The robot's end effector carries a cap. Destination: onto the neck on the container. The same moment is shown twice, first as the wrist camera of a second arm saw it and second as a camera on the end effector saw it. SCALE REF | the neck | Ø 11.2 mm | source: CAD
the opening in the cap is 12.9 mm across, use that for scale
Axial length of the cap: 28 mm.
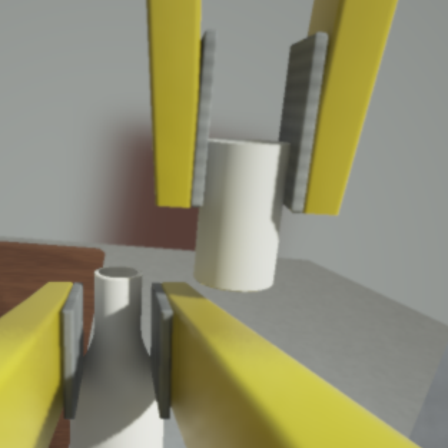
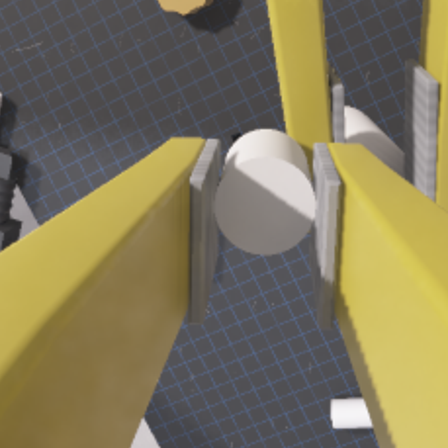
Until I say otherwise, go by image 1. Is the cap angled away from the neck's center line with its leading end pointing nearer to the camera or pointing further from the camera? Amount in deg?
0°
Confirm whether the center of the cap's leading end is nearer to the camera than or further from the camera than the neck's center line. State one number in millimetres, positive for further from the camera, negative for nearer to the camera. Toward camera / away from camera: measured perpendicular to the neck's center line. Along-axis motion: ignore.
-9.2
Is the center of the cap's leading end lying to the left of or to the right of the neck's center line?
right
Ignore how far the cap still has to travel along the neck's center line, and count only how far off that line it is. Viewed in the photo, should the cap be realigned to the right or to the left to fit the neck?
Left
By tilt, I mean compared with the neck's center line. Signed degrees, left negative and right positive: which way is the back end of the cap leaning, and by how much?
+2°
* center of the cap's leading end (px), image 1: (232, 279)
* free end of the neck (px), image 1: (118, 272)
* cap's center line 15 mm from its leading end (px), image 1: (240, 209)
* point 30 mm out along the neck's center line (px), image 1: (119, 137)
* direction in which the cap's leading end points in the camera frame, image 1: [-0.04, 0.95, 0.32]
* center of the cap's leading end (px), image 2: (266, 170)
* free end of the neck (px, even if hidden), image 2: (387, 217)
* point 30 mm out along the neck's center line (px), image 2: (418, 266)
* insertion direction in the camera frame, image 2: [-0.03, -0.21, 0.98]
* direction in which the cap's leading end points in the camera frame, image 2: [0.00, -0.21, 0.98]
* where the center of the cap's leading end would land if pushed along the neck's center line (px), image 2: (266, 167)
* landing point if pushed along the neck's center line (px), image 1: (231, 289)
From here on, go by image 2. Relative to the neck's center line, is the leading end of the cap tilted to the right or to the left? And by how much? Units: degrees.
2° right
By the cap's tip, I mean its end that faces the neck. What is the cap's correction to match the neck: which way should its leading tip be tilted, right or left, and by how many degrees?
Left, 2 degrees
